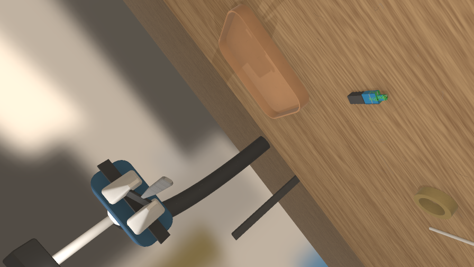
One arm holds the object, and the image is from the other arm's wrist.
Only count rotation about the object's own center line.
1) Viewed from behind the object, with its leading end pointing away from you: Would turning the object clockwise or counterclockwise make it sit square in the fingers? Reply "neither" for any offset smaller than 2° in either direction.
Counterclockwise
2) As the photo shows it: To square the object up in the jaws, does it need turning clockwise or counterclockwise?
Clockwise
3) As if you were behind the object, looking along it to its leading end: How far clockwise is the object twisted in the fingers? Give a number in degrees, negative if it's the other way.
20
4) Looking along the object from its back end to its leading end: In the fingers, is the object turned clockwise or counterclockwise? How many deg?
Clockwise, 20°
